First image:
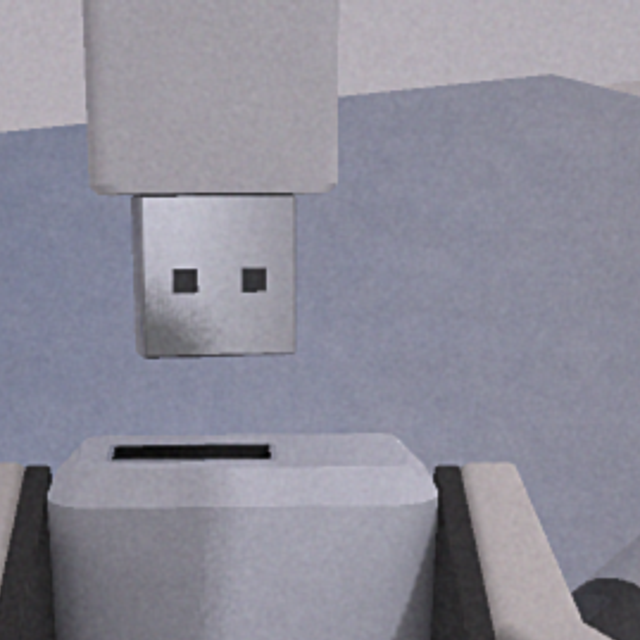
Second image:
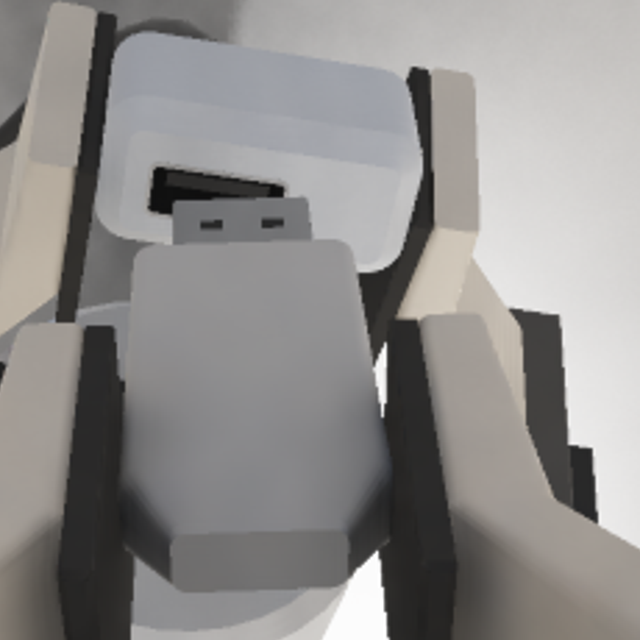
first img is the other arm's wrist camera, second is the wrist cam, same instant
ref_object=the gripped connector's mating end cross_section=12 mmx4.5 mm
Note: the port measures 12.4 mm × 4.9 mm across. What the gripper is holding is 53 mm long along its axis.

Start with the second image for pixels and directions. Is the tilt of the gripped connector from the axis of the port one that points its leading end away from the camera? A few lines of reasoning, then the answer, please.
If it were straight, the gripped connector would be seen about 30° from end-on
It's seen about 24° from end-on
Its back end leans 30 - 24 = 6° toward the camera, so its leading end points away from the camera
Final answer: yes
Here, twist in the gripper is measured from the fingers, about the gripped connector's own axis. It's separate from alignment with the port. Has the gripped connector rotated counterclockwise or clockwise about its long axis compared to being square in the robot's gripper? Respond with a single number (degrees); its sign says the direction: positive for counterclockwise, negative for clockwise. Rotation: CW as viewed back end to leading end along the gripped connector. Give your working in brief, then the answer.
Across its leading end, its midline runs from (174, 223) to (307, 218)
Square in the fingers, that would run from (174, 223) to (307, 219)
So it's rolled about 0°
Final answer: 0
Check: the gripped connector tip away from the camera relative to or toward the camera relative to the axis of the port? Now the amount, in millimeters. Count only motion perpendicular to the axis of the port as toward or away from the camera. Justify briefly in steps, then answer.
The second image: leading end at (240, 221), port at (216, 198)
The first image: leading end at (215, 354), port at (192, 452)
Let g be the gap along the axis, d the offset away from the second image's camera, and s the offset to the right in the second image
s ≈ 2.3 mm
In the second image it looks 2.0 mm out along the axis: 0.49 g + 0.87 d - 0.01 s = 2.0
In the first image it looks 7.5 mm out along the axis: 0.97 g - 0.25 d + 0.04 s = 7.5
Solving: g = 7.2 mm, d = -1.7 mm
Final answer: 1.7 mm toward
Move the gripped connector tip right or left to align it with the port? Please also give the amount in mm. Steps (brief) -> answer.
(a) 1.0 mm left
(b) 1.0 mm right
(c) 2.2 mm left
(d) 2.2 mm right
Leading end at (240, 221), port at (216, 198)
Gap along the axis ≈ 7.2 mm
Pushed straight in, it lands at (240, 181)
Its miss has a component of 24.1 px right
Scale that way ≈ 10.72 px/mm
Offset = 24.1 / 10.72 = 2.2 mm
Final answer: c
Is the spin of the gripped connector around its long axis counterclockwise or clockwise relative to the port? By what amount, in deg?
11 deg counterclockwise
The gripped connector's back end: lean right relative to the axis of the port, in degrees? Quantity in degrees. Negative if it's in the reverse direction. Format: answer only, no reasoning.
1
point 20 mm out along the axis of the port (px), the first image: (186, 186)
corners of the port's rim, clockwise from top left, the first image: (115, 445), (269, 444), (271, 459), (111, 461)
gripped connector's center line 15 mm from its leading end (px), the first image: (212, 152)
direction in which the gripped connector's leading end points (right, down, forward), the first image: [0.01, 0.96, 0.27]
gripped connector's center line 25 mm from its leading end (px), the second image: (248, 354)
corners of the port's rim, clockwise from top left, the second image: (154, 165), (285, 185), (276, 230), (147, 211)
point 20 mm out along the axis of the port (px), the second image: (215, 316)
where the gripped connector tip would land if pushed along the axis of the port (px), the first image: (216, 445)
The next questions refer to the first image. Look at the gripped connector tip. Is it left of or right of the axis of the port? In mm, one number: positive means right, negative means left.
1.9
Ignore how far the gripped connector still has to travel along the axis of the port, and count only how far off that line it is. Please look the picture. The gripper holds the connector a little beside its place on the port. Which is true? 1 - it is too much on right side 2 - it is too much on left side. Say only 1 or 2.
1
